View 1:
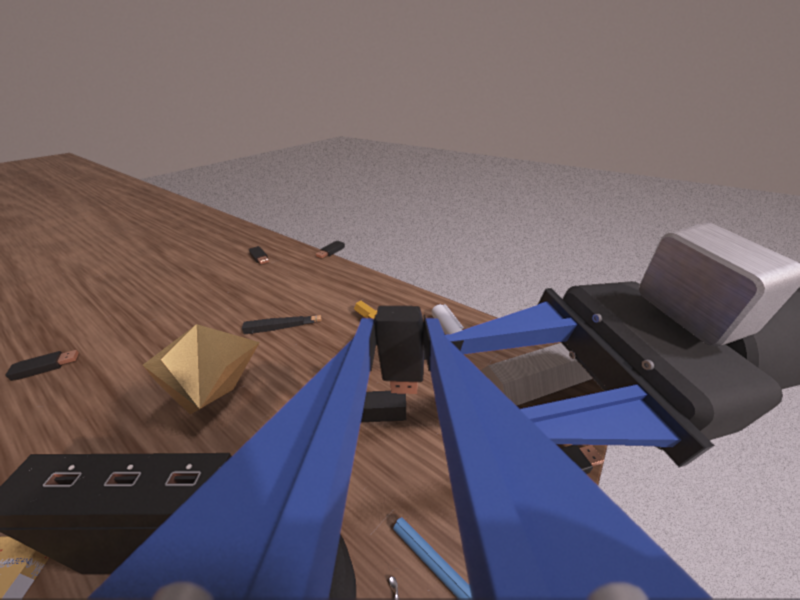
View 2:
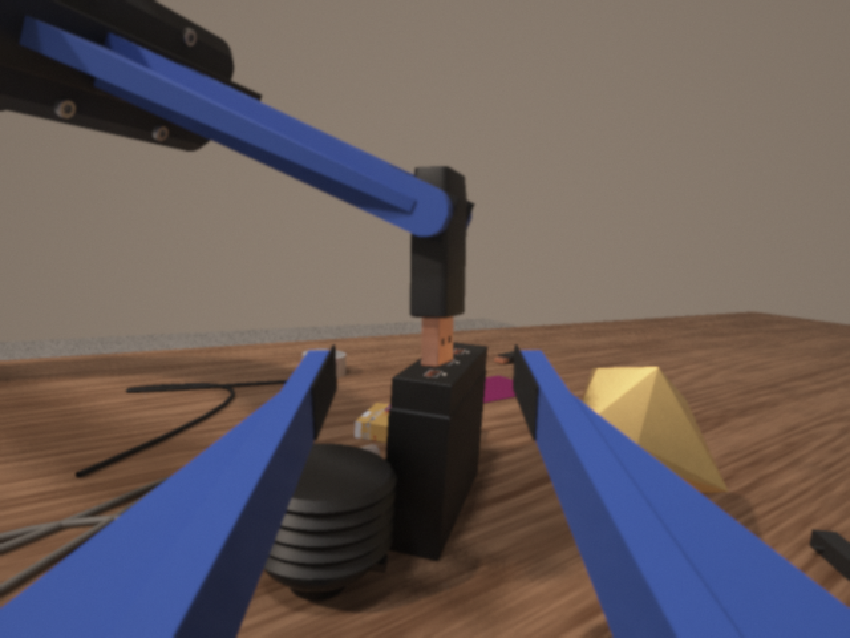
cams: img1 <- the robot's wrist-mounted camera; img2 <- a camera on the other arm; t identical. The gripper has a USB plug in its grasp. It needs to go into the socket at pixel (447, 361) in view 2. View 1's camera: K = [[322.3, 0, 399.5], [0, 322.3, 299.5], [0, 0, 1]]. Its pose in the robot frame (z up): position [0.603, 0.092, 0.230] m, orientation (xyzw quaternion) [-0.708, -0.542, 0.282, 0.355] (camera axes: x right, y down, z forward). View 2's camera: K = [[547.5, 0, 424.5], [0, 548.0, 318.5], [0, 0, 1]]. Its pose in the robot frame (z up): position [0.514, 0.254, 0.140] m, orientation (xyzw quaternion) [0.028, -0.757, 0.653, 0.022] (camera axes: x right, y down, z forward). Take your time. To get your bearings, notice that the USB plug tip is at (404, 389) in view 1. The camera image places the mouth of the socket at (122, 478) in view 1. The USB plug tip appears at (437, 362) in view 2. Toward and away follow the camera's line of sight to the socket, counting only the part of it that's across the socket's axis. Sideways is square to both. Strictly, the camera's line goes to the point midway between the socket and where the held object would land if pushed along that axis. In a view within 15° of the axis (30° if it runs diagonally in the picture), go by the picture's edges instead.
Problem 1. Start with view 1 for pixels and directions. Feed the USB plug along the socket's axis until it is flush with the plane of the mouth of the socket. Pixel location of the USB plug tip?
(404, 426)
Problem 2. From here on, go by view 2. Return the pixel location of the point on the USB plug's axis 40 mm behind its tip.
(440, 203)
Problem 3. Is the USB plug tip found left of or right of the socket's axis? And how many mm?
Left, 3.2 mm
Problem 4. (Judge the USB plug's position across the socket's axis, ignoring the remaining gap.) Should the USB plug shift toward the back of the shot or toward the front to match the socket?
Toward the back
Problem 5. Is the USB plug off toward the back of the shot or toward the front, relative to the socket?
Toward the front
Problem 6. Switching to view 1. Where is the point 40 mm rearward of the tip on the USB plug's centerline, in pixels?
(399, 328)
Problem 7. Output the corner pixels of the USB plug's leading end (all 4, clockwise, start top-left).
(392, 384), (417, 386), (417, 394), (391, 393)
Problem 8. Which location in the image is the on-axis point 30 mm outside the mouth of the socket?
(83, 442)
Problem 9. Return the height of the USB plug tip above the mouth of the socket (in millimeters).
29.0 mm
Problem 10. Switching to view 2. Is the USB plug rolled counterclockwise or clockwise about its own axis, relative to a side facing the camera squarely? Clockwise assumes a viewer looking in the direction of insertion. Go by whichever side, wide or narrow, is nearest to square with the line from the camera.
Clockwise
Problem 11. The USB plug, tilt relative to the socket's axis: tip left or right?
Right
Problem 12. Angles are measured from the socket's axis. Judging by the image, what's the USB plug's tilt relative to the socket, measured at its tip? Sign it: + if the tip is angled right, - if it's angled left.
3°
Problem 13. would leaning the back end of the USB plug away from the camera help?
no
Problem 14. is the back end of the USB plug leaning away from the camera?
yes
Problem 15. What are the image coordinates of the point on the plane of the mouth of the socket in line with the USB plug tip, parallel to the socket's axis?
(429, 469)
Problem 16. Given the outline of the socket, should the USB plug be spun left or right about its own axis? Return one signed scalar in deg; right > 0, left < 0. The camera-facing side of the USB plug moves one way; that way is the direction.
+5
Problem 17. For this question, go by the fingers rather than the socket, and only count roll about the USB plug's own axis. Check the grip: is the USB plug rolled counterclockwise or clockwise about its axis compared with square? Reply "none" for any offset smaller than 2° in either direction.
Clockwise
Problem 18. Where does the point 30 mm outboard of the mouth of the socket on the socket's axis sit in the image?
(451, 301)
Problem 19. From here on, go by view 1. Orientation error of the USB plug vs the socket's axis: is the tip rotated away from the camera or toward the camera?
Away
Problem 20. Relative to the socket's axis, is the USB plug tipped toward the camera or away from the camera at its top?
Toward
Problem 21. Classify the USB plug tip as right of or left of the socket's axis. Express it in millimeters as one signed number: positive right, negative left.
+117.1
